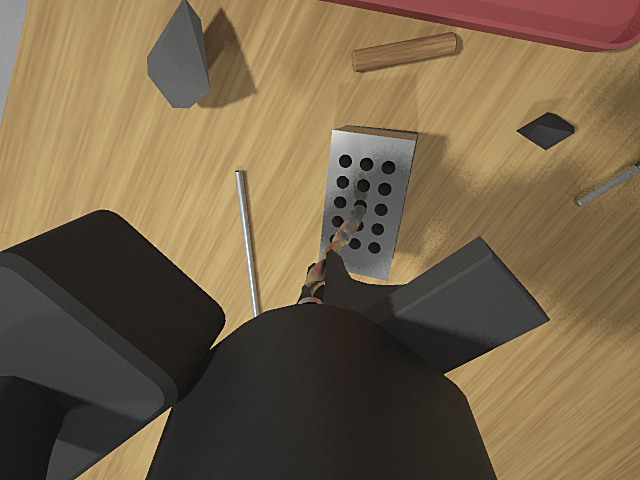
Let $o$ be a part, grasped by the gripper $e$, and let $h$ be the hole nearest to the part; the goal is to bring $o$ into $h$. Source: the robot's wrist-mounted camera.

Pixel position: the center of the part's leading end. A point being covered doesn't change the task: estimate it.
(359, 210)

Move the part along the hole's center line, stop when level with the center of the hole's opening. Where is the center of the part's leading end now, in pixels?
(362, 206)

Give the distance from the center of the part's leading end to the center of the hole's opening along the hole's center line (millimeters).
8

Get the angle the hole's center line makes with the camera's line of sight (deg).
18.7

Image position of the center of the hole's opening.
(360, 206)

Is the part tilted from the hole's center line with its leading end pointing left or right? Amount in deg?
0.0 degrees

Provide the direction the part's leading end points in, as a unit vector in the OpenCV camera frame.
[0.28, -0.36, 0.89]

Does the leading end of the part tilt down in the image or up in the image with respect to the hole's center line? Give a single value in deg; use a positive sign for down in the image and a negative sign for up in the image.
0.0

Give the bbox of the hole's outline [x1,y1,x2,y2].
[353, 199, 366, 212]

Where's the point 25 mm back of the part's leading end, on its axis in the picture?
(349, 226)
